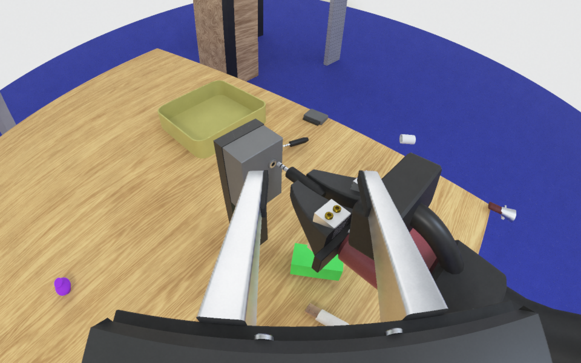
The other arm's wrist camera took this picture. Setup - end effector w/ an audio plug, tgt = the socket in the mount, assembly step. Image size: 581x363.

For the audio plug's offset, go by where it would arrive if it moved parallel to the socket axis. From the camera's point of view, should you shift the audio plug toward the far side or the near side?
The near side

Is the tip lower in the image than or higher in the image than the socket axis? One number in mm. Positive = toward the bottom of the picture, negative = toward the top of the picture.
-2.9

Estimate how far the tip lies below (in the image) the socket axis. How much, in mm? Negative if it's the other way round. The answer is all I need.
-2.9

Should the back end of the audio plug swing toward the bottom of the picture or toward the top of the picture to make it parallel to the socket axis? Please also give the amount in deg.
0°
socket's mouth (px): (273, 164)
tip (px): (277, 163)
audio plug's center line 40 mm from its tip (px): (314, 190)
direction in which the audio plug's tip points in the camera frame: [-0.71, -0.54, 0.46]
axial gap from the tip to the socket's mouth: 1.5 mm
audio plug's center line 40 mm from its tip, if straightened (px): (314, 190)
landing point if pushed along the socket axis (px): (276, 162)
